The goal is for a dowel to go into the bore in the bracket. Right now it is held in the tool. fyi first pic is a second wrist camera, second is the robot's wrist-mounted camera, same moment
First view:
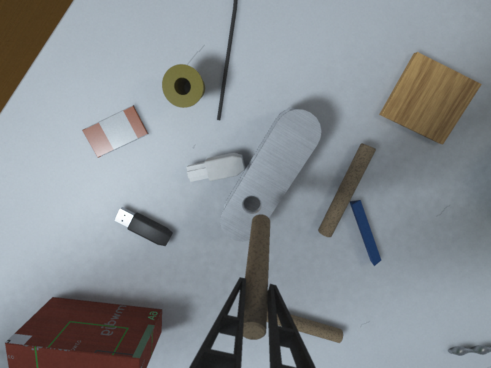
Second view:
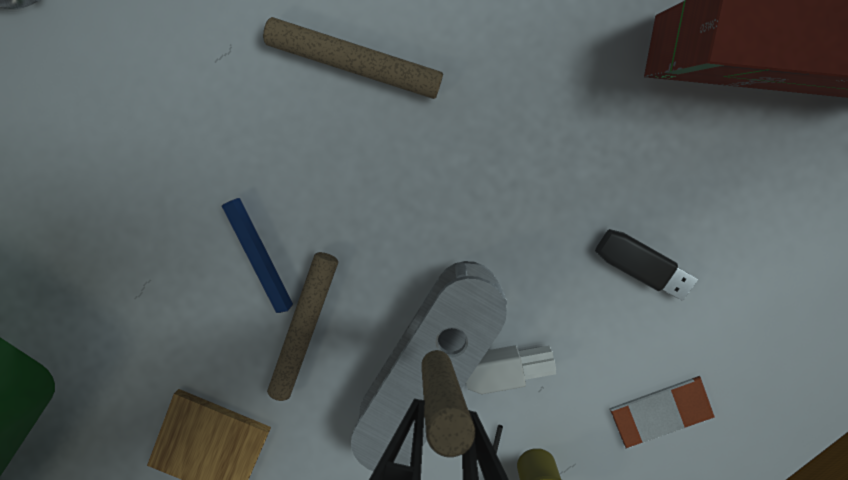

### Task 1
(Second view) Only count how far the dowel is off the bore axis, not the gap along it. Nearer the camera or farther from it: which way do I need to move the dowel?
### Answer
Farther from it.

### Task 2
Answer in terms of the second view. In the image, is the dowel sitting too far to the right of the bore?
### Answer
No

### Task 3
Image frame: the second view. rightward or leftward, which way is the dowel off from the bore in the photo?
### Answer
leftward

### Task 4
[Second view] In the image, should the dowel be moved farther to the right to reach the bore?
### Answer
Yes

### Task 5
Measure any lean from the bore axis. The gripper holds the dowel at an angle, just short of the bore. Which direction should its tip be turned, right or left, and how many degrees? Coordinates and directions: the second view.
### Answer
Right, 3.3 degrees

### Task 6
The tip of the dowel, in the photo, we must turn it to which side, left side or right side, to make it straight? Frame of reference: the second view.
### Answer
right

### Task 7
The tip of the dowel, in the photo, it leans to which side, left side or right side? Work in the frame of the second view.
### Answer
left

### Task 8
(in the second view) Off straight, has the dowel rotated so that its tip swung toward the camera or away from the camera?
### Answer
Away from the camera
